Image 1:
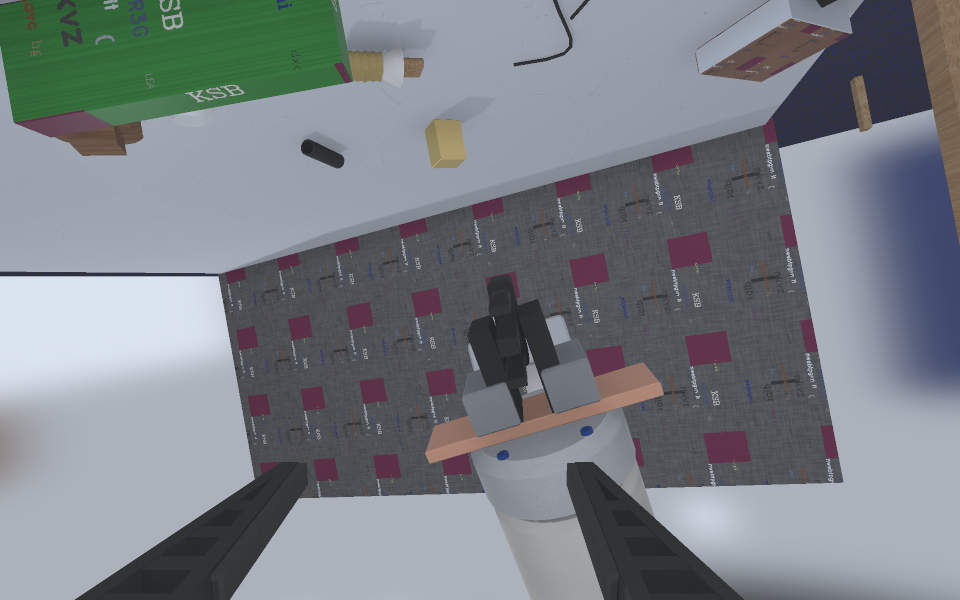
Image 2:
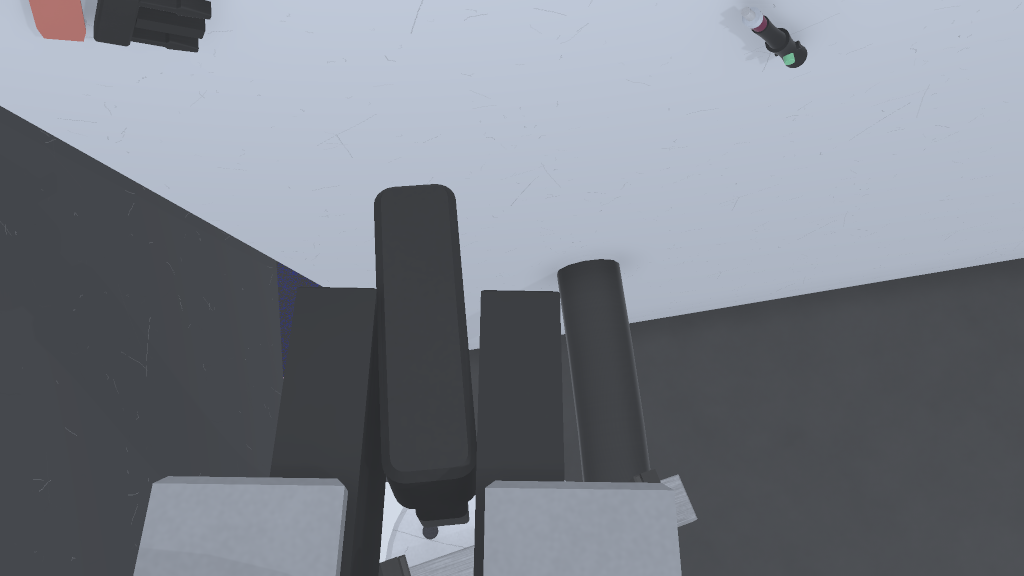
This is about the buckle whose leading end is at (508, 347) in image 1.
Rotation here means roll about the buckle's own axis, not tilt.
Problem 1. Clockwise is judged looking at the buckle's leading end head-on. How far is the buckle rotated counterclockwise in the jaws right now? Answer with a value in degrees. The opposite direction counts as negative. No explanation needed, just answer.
-6.2

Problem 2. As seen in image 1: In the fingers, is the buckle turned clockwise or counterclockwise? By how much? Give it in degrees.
Clockwise, 6.2 deg

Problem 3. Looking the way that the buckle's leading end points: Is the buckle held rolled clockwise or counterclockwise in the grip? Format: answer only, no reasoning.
Counterclockwise

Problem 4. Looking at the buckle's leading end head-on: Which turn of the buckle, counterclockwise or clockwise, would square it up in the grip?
Counterclockwise
